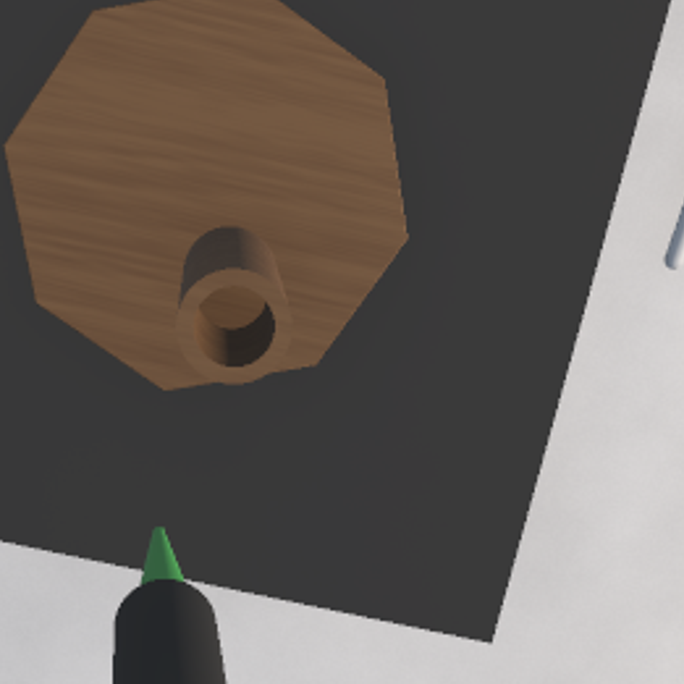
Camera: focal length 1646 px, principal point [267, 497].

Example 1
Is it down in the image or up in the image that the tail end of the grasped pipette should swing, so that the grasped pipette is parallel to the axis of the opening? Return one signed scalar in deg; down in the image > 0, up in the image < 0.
0
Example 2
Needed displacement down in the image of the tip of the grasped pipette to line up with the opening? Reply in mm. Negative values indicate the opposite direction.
-21.1
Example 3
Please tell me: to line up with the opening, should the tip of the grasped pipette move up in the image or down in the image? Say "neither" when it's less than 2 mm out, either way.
up
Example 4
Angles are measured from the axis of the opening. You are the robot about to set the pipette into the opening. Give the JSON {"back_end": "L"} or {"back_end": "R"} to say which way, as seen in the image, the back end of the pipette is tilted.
{"back_end": "R"}
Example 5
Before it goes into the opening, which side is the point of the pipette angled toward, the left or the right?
It's angled toward the left.
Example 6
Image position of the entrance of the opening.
[234, 326]
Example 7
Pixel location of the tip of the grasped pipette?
[158, 532]
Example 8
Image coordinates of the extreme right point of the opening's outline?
[275, 326]
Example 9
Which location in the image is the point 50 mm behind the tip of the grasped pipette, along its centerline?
[168, 666]
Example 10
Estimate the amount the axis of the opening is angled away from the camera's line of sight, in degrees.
9°
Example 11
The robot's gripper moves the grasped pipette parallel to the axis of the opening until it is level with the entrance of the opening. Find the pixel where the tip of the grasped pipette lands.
[166, 462]
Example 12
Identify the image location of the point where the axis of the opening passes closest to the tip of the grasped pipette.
[237, 374]
